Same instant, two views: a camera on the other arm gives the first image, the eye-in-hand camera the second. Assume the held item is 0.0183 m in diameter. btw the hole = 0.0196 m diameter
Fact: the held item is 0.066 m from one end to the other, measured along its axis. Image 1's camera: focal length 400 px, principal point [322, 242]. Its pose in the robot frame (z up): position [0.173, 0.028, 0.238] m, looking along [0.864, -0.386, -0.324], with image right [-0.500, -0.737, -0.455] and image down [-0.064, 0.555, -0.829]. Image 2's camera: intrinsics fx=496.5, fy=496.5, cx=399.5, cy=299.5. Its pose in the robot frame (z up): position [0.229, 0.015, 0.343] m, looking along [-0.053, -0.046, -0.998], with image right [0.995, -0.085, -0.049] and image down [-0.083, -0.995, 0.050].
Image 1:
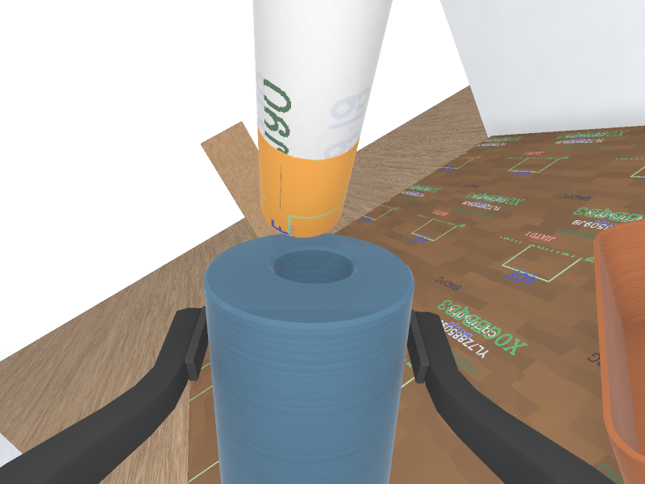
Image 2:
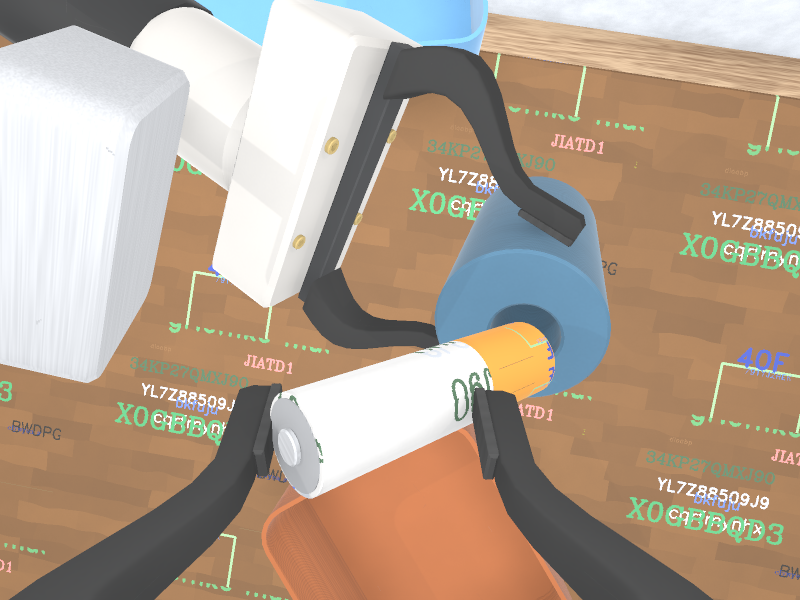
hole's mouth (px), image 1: [313, 262]
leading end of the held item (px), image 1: [301, 204]
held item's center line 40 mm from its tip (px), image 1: [319, 26]
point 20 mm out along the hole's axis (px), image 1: [315, 180]
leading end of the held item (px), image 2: [523, 357]
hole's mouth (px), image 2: [524, 336]
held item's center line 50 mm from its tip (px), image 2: [364, 418]
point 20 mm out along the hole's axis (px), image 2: [518, 379]
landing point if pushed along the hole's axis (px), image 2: [527, 327]
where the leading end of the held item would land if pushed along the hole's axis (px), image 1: [301, 263]
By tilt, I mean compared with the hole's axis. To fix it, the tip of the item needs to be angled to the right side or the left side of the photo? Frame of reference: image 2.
It needs to be angled to the left side.
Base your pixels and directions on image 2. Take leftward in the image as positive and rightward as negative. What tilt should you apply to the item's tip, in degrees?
33°
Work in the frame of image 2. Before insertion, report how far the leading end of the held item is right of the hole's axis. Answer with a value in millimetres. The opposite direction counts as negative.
1
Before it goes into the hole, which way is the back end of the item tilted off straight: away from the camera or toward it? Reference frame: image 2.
The back end is tilted 12° toward the camera.
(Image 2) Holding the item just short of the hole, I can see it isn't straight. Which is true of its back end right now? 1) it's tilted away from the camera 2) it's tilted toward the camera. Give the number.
2
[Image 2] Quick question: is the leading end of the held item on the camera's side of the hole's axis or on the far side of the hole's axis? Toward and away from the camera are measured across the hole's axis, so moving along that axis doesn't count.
camera's side
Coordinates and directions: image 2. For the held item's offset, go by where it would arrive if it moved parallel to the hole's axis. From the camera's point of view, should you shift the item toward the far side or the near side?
The far side
